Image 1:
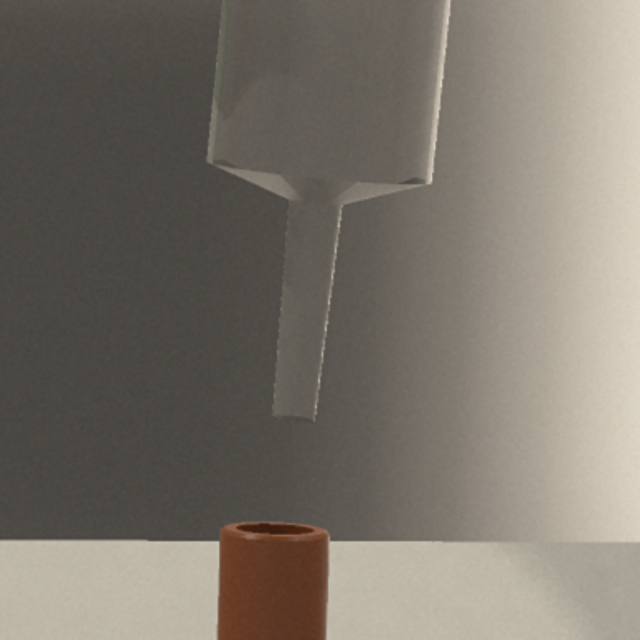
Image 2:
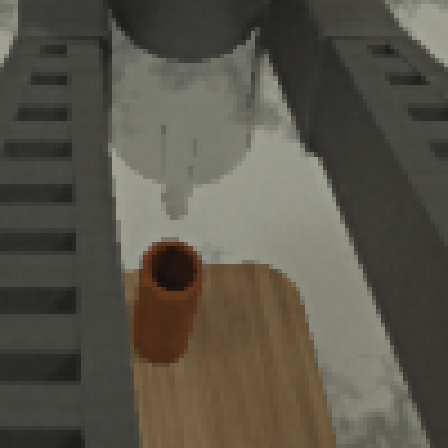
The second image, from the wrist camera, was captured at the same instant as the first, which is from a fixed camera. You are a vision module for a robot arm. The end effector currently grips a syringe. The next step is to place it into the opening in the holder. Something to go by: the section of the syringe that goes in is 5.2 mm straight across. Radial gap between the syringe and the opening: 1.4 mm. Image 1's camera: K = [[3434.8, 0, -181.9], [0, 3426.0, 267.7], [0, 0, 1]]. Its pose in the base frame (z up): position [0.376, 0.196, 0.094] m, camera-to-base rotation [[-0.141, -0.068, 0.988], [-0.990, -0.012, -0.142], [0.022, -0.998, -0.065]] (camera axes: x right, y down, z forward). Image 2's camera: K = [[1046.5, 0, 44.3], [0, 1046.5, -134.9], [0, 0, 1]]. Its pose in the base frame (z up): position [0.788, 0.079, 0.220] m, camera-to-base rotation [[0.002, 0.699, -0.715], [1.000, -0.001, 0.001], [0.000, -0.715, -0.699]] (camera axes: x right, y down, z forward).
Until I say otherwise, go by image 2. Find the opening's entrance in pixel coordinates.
[172, 269]
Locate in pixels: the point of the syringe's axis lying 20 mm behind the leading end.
[178, 138]
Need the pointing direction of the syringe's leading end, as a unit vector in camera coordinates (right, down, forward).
[0.06, 0.74, 0.66]
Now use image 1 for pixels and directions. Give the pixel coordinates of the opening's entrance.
[275, 529]
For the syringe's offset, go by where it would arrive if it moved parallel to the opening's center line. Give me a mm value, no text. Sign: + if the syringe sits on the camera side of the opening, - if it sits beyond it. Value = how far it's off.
5
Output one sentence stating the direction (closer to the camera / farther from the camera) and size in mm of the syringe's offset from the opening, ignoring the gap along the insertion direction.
The syringe is 5 mm closer to the camera.
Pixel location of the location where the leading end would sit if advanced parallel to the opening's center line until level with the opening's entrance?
[289, 536]
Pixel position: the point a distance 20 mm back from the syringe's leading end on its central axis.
[313, 218]
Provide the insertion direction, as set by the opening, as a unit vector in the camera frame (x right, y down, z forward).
[-0.02, 1.00, 0.07]
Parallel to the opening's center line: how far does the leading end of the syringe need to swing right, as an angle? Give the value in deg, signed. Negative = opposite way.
4
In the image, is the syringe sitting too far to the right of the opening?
Yes
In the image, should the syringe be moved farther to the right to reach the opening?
No
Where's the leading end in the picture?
[293, 418]
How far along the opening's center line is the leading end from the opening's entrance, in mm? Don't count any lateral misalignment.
12 mm
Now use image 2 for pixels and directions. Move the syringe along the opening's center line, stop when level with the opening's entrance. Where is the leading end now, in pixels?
[169, 240]
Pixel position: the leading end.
[175, 207]
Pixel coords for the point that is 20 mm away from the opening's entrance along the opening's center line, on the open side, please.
[183, 212]
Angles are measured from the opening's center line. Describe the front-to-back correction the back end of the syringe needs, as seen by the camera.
Leaning toward the camera
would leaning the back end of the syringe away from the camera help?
no
